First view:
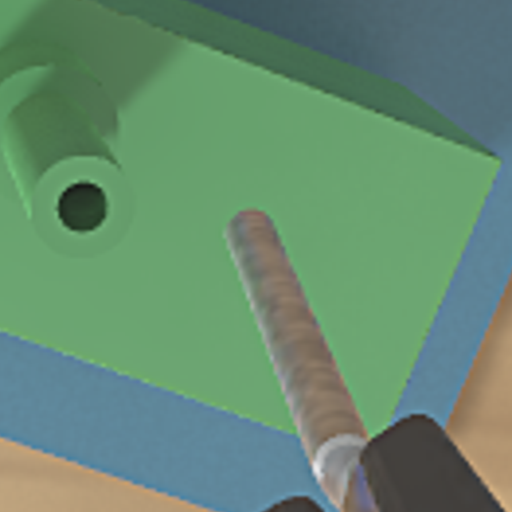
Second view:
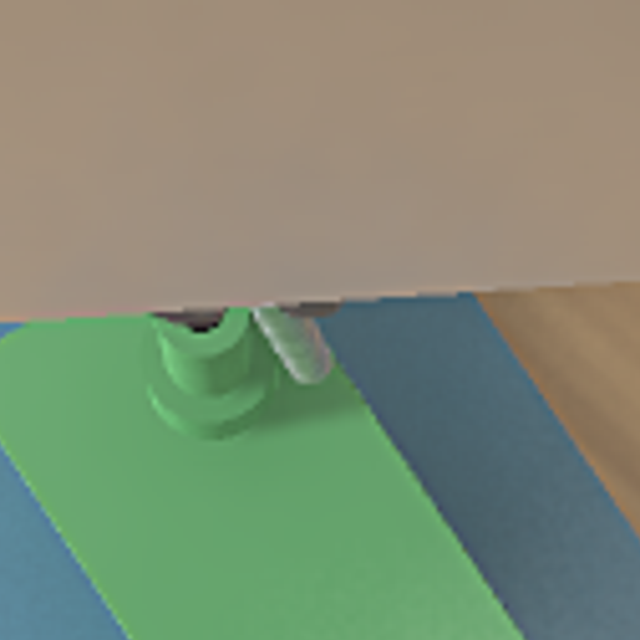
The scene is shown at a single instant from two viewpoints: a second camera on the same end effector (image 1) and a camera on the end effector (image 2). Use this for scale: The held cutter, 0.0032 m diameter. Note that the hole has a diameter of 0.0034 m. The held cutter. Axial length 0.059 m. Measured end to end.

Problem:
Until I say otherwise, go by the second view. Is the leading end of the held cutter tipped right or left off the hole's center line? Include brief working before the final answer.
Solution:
Leading end at [310, 362]
10 mm back along its center line: [294, 335]
If it were straight, that would be at [312, 331]
The difference has a component of 17.5 px left
At about 14.97 px/mm, that's 17.5 / 14.97 = 1.2 mm
Its tail end leans asin(1.2 / 10) = 7° that way, so its leading end points right
=> Right

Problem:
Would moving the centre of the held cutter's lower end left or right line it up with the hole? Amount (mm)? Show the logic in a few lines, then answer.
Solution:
Leading end at [310, 362], hole at [201, 310]
Gap along the axis ≈ 6.2 mm
Pushed straight in, it lands at [309, 379]
Its miss has a component of 109.2 px right
Scale that way ≈ 13.57 px/mm
Offset = 109.2 / 13.57 = 8.0 mm
=> Left, 8.0 mm

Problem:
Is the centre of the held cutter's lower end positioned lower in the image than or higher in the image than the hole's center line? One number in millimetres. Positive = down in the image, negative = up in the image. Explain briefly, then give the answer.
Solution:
Leading end at [310, 362], hole at [201, 310]
Gap along the axis ≈ 6.2 mm
Pushed straight in, it lands at [309, 379]
Its miss has a component of 67.5 px down in the image
Scale that way ≈ 13.34 px/mm
Offset = 67.5 / 13.34 = 5.1 mm
=> 5.1

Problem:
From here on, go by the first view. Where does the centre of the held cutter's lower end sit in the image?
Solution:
[249, 230]

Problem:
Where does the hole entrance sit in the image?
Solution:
[82, 207]

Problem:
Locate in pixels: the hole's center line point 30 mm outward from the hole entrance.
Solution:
[185, 409]

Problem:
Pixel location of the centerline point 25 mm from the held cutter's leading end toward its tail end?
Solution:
[339, 449]

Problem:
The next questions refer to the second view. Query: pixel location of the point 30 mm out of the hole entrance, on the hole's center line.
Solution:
[183, 197]

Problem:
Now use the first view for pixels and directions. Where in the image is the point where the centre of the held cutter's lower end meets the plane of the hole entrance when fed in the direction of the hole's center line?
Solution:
[225, 198]
